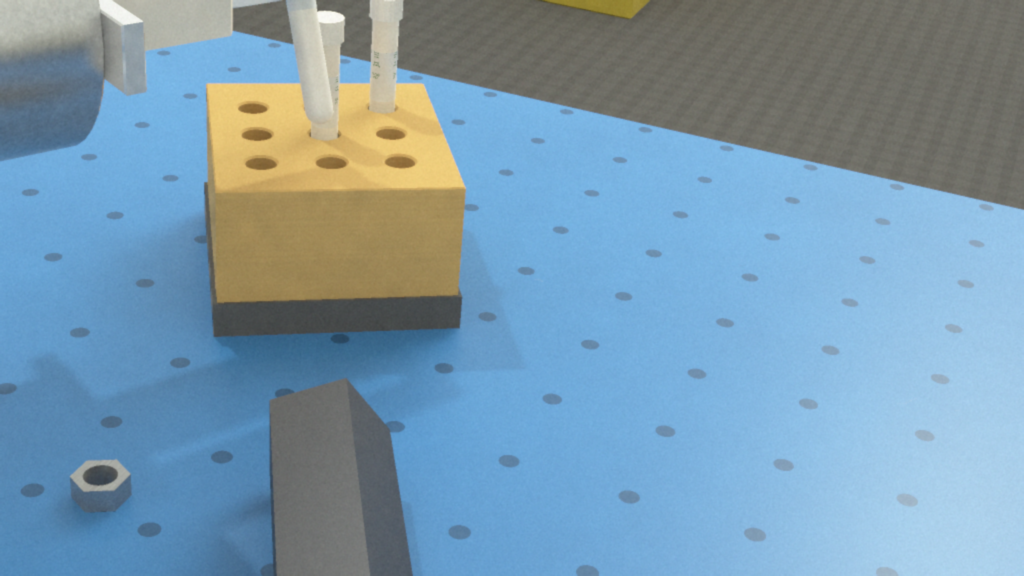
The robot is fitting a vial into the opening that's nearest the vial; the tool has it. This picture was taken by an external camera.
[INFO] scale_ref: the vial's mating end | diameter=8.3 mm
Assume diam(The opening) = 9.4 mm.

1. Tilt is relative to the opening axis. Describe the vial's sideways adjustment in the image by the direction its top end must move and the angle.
Right, 11°

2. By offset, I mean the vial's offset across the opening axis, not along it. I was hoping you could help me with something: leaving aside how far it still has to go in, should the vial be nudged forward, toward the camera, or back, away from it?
back

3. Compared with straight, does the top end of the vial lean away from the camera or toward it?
away

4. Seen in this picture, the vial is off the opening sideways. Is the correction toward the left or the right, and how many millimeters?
Toward the right, 3.1 mm
